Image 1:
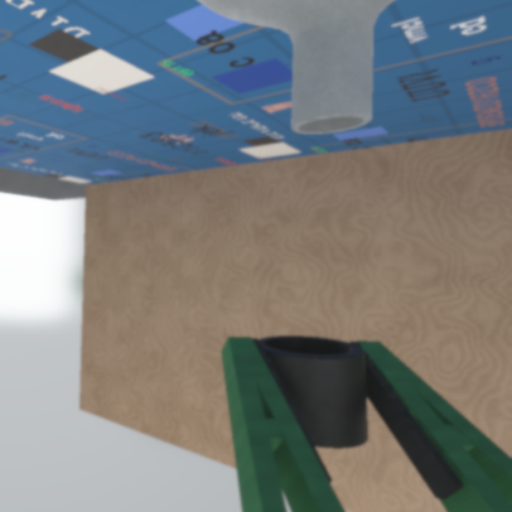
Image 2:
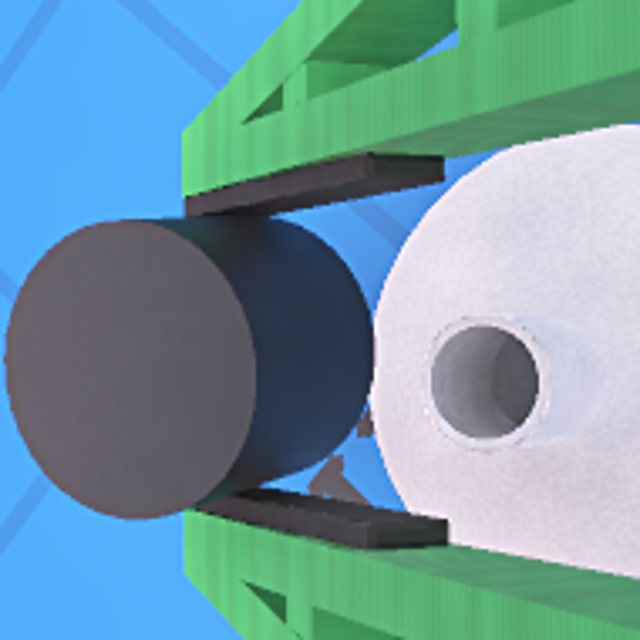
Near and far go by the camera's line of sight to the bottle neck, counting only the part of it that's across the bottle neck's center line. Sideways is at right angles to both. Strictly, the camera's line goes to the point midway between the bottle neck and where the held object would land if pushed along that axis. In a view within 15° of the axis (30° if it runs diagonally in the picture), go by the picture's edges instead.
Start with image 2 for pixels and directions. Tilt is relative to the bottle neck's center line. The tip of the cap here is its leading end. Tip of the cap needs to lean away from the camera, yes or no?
Yes
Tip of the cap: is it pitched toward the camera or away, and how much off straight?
Toward, 2.1°
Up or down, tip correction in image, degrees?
Down 4.9°
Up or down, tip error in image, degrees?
Up 4.9°
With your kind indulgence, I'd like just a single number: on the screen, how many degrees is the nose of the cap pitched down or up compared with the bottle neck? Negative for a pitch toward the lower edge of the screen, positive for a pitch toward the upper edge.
+4.9°
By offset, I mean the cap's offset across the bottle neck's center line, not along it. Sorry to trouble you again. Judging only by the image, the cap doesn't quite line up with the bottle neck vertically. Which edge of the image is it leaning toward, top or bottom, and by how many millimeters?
Top, 3 mm
